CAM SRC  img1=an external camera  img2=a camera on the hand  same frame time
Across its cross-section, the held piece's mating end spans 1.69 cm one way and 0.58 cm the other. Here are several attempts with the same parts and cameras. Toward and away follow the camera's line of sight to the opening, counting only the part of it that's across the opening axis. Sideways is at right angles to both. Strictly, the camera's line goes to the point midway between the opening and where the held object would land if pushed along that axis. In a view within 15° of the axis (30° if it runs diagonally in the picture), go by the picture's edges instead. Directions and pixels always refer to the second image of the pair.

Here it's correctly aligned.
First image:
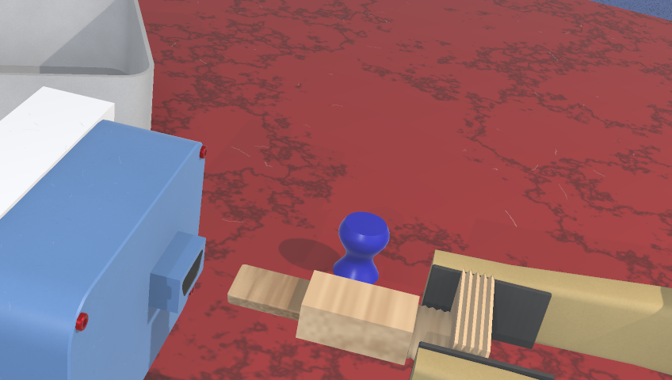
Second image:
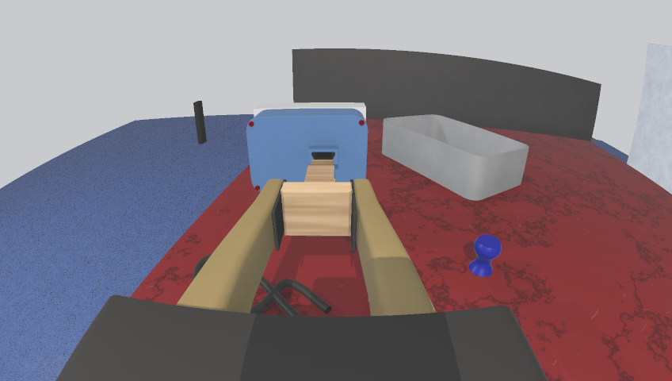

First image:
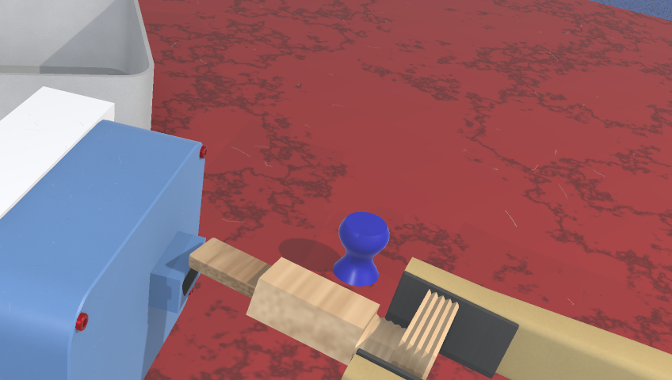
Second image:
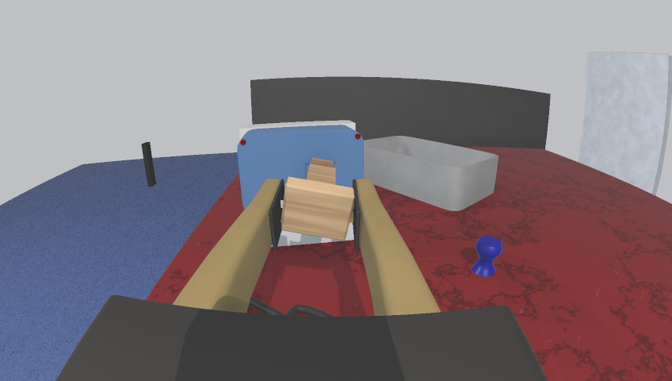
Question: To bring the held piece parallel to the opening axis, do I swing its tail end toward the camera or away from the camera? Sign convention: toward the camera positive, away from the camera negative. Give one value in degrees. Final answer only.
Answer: 1
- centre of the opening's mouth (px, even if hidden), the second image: [321, 173]
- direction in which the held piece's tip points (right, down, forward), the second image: [0.00, -0.43, 0.90]
